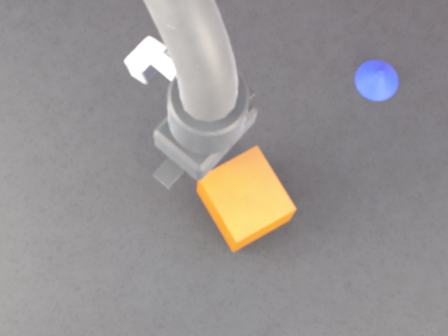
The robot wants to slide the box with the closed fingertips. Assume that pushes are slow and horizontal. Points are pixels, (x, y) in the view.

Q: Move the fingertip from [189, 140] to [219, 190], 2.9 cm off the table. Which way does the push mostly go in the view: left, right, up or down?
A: down

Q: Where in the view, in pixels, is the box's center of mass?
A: [244, 199]

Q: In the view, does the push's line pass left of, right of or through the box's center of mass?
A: Left of it

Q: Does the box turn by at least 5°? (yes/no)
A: yes
